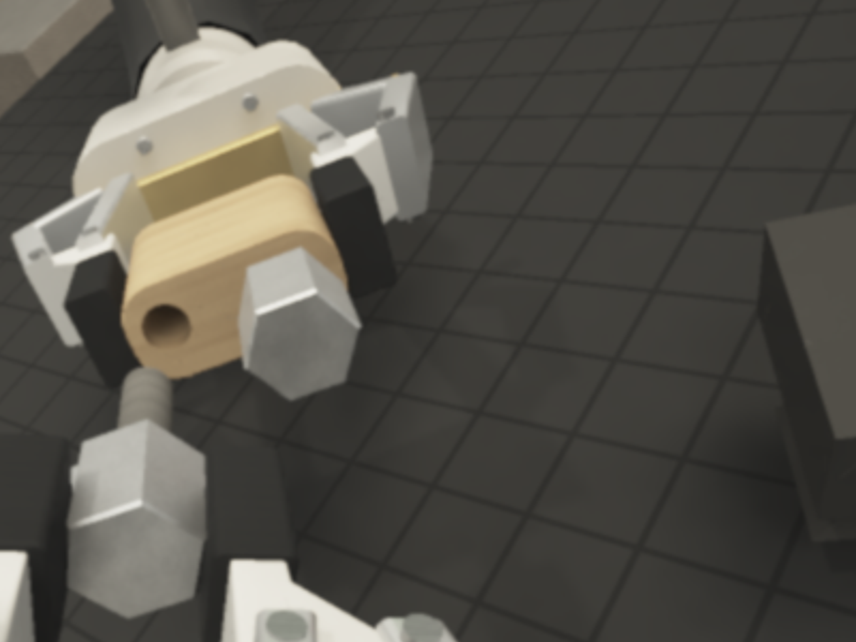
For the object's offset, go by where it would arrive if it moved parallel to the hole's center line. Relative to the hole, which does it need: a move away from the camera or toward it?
toward
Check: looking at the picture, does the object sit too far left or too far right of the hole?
Too far left
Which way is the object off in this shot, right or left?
It's off to the left.
